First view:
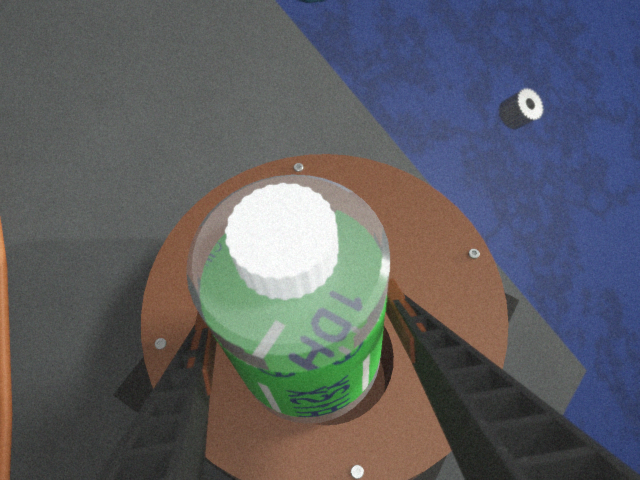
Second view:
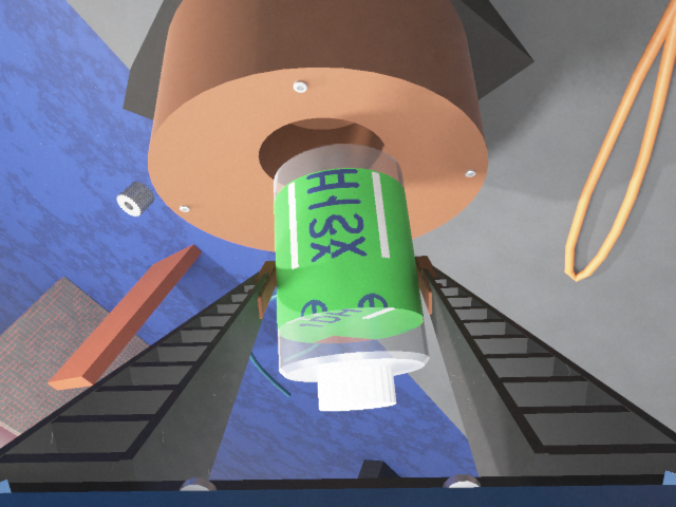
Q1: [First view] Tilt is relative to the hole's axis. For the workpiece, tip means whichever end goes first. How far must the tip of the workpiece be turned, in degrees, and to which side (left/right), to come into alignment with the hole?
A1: 2.9 degrees, left

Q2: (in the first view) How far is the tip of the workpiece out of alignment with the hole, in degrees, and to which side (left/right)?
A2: 2.9 degrees, right

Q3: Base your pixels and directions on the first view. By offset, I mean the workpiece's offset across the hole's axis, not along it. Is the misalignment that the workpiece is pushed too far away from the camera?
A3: No

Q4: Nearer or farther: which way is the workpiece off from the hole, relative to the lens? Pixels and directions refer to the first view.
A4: Nearer

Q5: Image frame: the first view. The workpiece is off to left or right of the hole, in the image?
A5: Left

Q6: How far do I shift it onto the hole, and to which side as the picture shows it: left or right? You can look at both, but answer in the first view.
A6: 6 mm to the right

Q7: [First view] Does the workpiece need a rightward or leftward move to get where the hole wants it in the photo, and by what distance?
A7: Rightward, 6 mm
